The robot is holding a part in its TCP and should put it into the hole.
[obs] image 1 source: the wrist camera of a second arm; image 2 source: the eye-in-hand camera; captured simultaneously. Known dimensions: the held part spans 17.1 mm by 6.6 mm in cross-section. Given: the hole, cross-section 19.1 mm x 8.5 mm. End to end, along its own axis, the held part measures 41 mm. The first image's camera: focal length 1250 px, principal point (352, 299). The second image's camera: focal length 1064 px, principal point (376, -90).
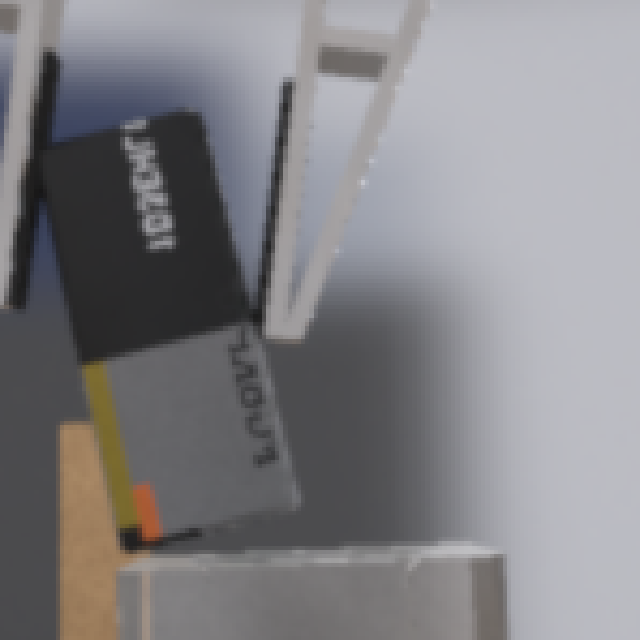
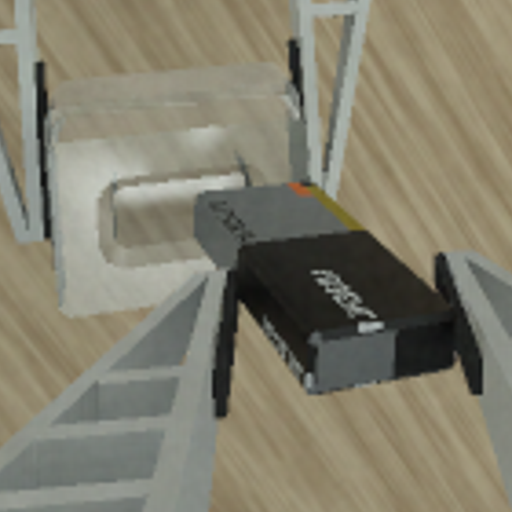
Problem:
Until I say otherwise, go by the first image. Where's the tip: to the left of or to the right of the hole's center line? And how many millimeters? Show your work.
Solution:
Tip at (213, 532), hole at (309, 556)
Gap along the axis ≈ 2.6 mm
Pushed straight in, it lands at (213, 560)
Its miss has a component of 95.8 px left
Scale that way ≈ 10.45 px/mm
Offset = 95.8 / 10.45 = 9.2 mm
Answer: 9.2 mm left
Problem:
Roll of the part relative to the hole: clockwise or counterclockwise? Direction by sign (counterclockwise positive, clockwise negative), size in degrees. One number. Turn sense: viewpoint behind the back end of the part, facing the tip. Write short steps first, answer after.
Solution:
Across its tip, its midline runs from (134, 553) to (292, 511)
Matched to the hole, that would run from (132, 553) to (292, 512)
So it's rolled about 6° clockwise
Answer: -6
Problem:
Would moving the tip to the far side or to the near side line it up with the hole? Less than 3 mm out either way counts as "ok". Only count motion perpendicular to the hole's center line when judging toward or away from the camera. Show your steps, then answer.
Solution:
The first image: tip at (213, 532), hole at (309, 556)
The second image: tip at (254, 207), hole at (185, 215)
Let g be the gap along the axis, d the offset away from the first image's camera, and s the offset to the right in the first image
s ≈ -9.2 mm
In the first image it looks 2.6 mm out along the axis: 1.0 g + 0.05 d = 2.6
In the second image it looks 0.9 mm out along the axis: 0.35 g + 0.93 d - 0.08 s = 0.9
Solving: g = 2.6 mm, d = -0.8 mm
Answer: ok
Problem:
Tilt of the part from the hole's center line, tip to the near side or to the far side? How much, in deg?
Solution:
3° to the near side
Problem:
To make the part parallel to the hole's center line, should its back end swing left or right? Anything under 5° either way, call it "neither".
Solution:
Right
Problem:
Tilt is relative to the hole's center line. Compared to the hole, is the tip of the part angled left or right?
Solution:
Right.
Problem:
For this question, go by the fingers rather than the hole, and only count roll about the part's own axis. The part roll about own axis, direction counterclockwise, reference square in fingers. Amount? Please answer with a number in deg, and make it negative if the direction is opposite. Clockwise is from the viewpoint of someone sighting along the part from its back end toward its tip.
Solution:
-7
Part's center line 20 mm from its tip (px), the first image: (166, 332)
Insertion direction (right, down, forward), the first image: [0.04, 0.99, -0.15]
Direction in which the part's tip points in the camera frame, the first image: [0.25, 0.95, -0.18]
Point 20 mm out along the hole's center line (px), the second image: (195, 276)
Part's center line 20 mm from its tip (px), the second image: (309, 268)
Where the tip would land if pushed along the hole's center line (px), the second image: (252, 201)
